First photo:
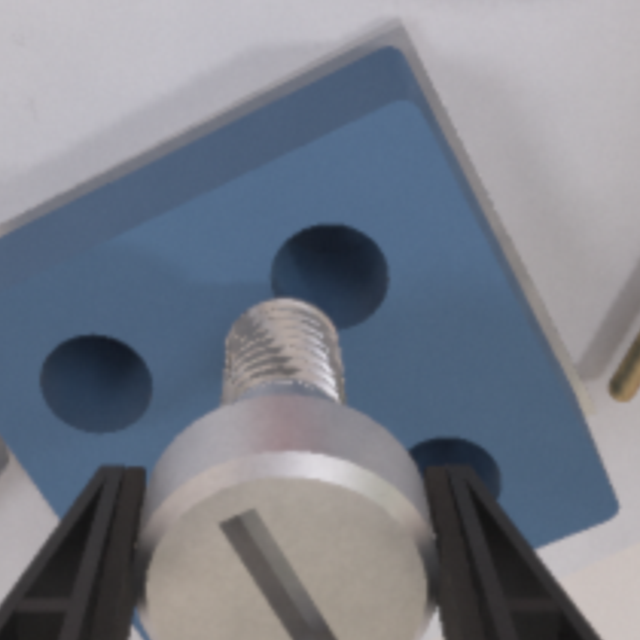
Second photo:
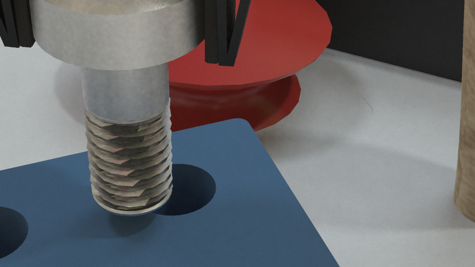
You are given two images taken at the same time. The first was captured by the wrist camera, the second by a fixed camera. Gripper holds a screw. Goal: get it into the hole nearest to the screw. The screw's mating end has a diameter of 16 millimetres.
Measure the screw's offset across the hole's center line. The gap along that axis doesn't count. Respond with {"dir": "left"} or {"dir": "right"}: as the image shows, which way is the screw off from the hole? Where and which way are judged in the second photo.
{"dir": "left"}

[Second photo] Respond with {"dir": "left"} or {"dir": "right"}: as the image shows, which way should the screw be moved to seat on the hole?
{"dir": "right"}

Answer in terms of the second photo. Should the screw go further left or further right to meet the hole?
right

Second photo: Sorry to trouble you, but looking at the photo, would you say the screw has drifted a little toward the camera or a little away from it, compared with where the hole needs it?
toward

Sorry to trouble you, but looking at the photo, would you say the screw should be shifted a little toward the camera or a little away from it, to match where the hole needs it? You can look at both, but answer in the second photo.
away

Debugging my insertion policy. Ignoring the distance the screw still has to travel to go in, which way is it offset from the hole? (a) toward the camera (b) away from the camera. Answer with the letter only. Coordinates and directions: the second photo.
a

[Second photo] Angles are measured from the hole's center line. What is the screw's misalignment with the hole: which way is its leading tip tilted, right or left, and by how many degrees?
Left, 2 degrees

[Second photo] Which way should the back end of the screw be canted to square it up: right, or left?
It should be canted left.
